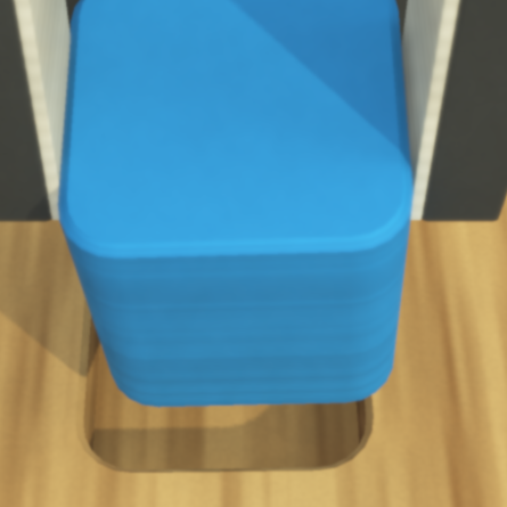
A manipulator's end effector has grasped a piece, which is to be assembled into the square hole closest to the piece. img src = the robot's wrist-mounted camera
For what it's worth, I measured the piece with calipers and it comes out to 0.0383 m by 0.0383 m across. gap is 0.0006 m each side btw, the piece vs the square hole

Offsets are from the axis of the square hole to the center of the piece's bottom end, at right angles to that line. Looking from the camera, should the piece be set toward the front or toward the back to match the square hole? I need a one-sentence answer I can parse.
It should be set toward the front.

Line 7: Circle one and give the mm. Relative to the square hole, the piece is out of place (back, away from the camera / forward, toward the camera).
Back, away from the camera, 3.3 mm

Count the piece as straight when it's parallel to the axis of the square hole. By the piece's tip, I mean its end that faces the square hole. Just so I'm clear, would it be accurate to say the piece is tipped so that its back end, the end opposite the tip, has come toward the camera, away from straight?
Yes

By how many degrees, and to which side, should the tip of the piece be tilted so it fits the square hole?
2.5° to the left

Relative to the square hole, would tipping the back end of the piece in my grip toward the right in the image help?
Yes

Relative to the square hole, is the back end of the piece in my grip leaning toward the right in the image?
No

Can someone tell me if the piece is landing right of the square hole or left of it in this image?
It's landing right of it.
